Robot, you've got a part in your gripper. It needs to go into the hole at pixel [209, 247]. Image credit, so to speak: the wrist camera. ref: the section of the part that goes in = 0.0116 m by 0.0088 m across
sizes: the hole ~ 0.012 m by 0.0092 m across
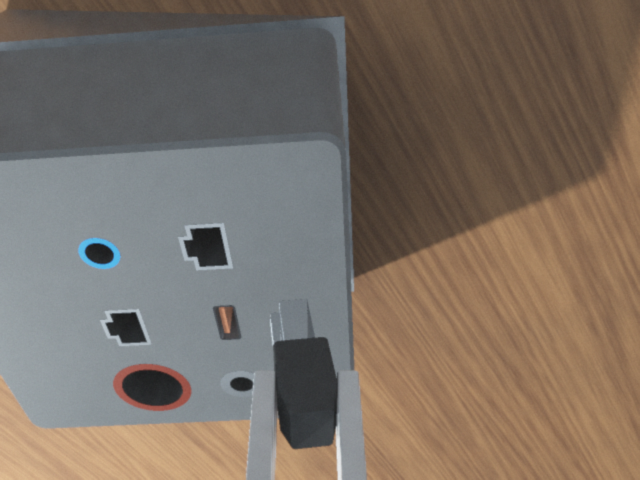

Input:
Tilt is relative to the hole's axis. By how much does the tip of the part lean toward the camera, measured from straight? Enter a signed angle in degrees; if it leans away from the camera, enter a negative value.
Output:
-9°
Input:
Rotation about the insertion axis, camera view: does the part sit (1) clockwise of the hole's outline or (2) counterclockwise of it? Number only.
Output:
1
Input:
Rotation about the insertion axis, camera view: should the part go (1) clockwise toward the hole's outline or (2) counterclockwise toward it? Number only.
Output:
2
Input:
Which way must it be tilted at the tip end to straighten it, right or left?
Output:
right
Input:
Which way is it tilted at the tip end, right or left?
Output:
left
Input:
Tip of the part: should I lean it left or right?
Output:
Right.
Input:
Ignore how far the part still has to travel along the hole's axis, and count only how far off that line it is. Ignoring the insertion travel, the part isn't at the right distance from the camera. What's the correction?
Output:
Bring it closer to the camera.
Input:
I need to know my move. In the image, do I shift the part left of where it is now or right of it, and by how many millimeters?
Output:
Left of it, 21 mm
